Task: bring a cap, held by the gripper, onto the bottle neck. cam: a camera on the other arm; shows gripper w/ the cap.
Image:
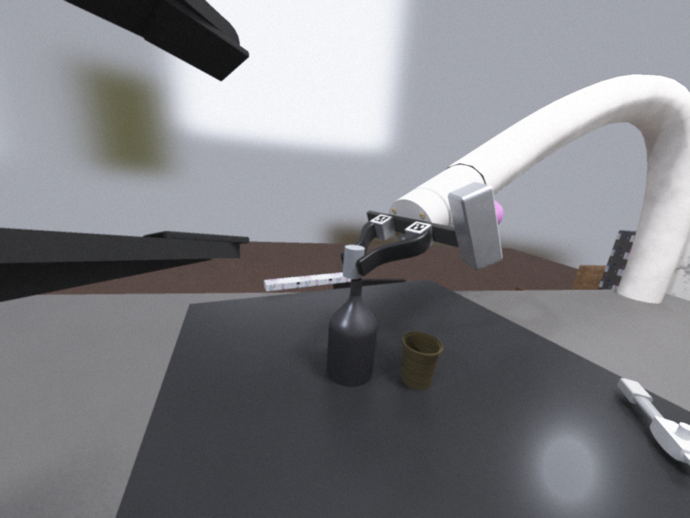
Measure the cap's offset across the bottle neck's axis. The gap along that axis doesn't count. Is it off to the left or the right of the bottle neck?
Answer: left
